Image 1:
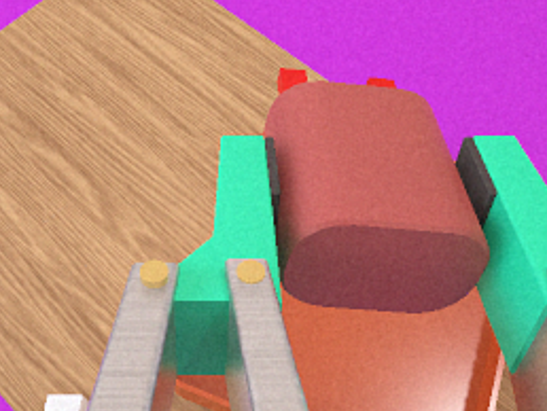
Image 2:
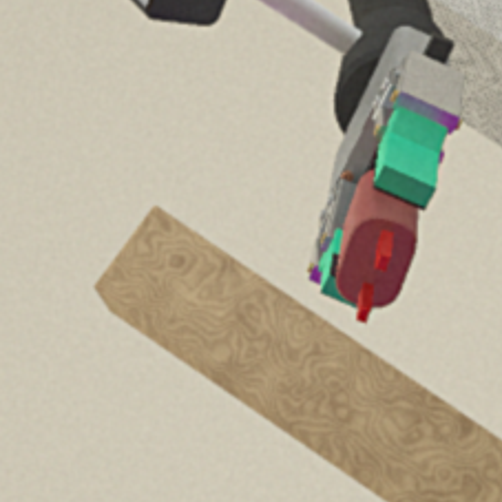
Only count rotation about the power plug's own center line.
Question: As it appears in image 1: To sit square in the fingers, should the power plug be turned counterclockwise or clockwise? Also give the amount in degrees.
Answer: 7 degrees counterclockwise

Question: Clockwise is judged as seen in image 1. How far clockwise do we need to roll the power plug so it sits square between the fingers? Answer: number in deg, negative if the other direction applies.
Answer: -7

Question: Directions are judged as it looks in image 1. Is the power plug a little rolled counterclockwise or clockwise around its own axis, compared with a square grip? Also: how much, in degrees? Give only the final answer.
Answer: 7 degrees clockwise
